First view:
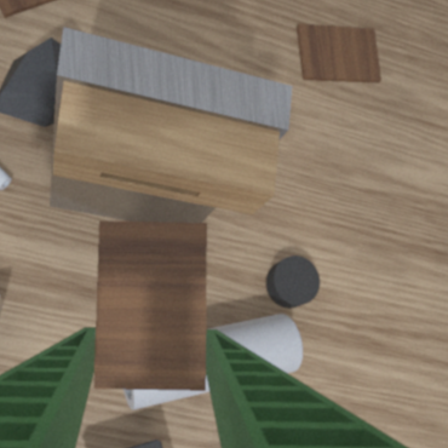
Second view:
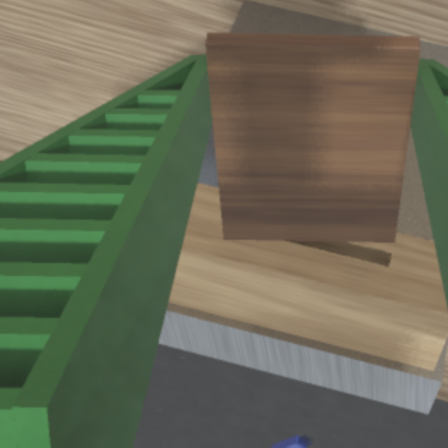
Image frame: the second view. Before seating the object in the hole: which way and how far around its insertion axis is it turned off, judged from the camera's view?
counterclockwise 12°

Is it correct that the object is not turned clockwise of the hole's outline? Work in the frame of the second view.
Yes

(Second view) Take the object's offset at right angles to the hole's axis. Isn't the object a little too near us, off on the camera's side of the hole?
Yes

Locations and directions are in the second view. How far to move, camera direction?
14.0 mm away from the camera.

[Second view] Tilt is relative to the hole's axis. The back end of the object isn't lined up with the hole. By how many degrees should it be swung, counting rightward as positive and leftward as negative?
+5°

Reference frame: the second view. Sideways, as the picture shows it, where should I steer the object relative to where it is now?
Further right

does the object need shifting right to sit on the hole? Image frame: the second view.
yes

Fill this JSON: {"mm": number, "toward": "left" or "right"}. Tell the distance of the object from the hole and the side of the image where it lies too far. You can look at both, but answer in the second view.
{"mm": 1.3, "toward": "left"}
